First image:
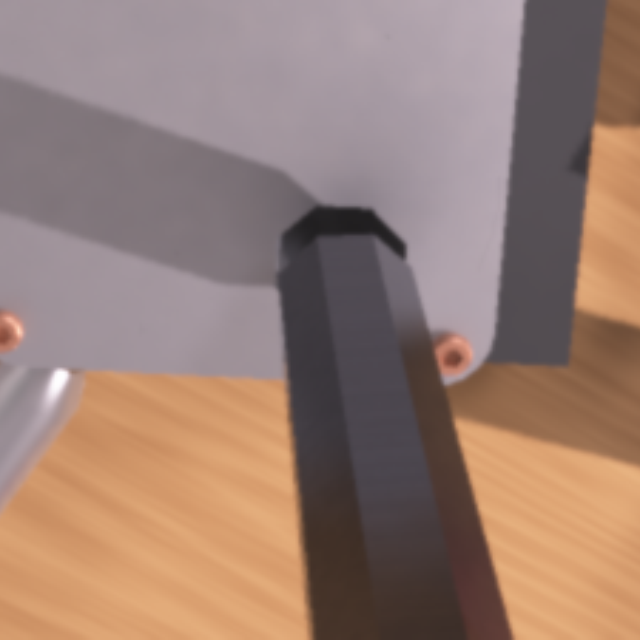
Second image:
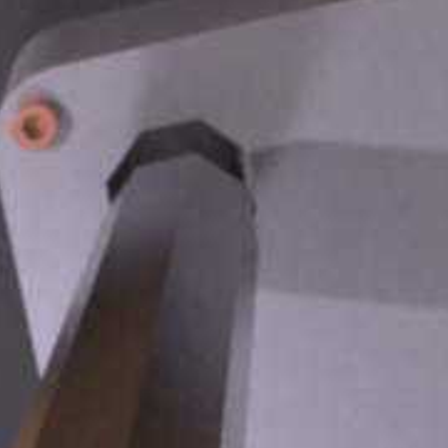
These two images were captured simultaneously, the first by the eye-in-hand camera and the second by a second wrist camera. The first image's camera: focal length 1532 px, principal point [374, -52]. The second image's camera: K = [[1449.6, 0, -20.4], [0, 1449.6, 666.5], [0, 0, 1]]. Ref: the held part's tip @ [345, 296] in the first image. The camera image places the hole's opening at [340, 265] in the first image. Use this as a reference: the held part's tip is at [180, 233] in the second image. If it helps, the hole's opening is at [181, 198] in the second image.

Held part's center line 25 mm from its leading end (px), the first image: [366, 413]
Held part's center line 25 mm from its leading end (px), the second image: [163, 310]
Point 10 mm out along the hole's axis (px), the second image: [184, 220]
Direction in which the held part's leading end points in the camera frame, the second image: [0.18, -0.54, 0.82]
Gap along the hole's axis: 10.1 mm
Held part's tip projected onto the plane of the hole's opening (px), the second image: [176, 210]
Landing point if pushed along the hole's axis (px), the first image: [346, 256]

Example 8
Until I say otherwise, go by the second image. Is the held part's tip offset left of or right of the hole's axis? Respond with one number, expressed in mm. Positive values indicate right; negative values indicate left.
-0.4

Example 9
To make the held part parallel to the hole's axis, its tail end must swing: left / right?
Right

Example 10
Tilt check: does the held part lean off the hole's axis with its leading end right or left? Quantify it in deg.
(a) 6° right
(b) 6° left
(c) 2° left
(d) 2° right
a

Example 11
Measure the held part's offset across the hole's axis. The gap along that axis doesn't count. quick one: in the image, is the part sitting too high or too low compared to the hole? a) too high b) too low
b

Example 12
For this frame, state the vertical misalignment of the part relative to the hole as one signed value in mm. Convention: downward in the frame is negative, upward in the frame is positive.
-1.4 mm

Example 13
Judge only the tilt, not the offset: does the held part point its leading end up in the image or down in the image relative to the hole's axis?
Up

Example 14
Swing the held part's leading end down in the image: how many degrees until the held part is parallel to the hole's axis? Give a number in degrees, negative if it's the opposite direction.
2
